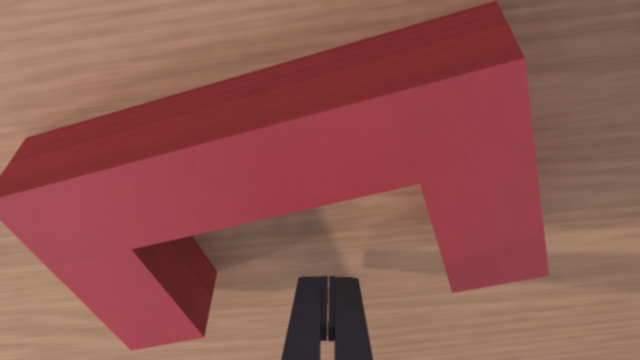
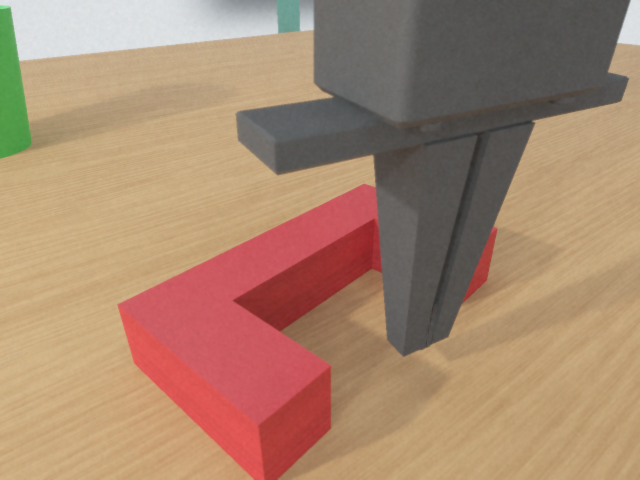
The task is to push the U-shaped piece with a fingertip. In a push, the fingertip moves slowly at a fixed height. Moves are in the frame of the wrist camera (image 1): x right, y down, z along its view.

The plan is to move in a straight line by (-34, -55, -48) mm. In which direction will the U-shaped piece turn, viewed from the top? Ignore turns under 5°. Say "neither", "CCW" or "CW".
CW

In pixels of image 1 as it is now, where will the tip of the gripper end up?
(143, 24)

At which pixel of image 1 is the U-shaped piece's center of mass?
(272, 185)

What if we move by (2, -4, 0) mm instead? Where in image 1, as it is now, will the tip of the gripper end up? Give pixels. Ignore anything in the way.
(335, 268)

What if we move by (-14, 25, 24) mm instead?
(283, 349)

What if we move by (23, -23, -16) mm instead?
(424, 196)
